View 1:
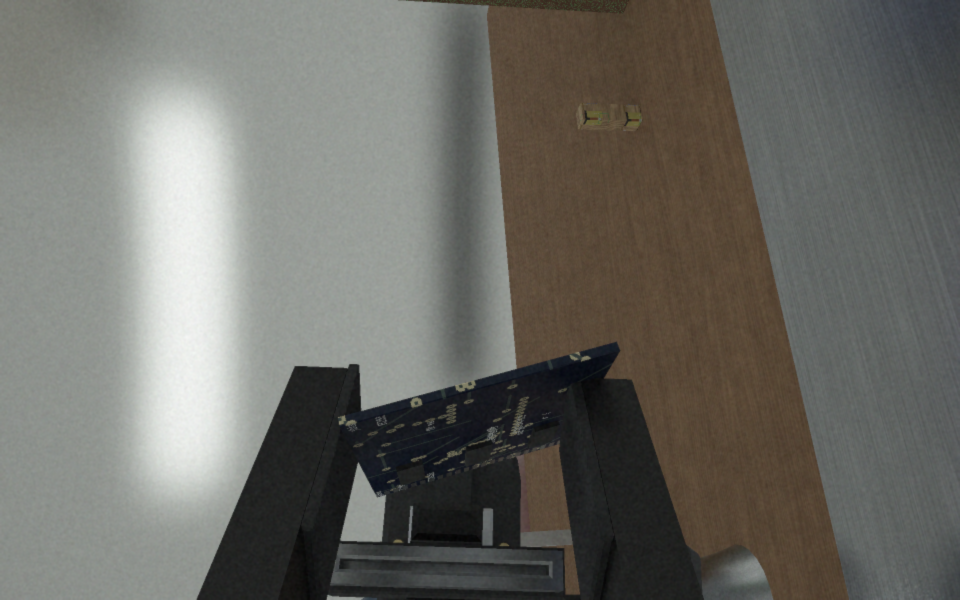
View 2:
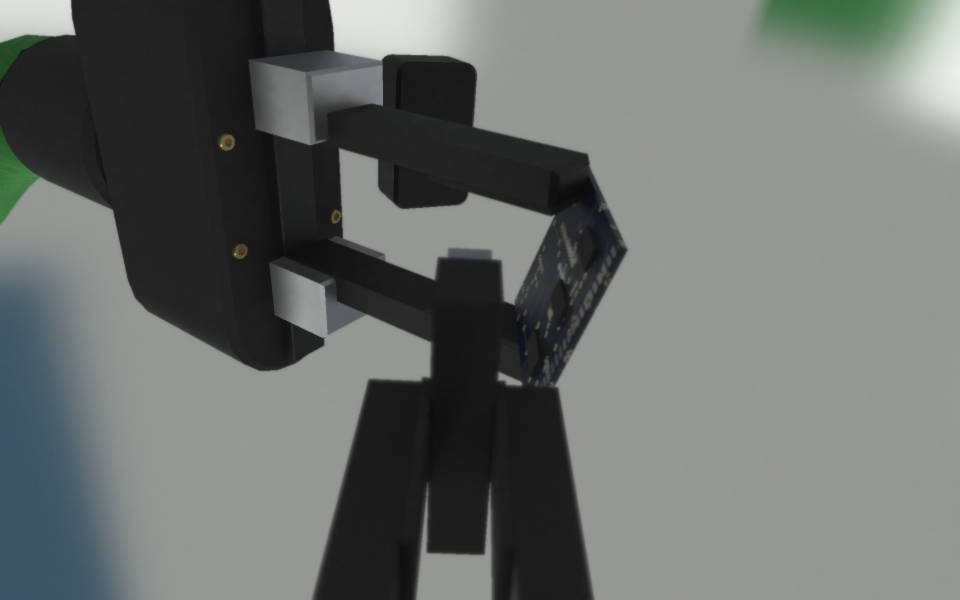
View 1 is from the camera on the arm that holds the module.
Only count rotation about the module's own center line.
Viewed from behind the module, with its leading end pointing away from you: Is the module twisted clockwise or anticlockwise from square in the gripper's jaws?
anticlockwise
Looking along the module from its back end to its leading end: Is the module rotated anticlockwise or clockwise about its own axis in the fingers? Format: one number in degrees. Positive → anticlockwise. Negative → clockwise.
+18.4
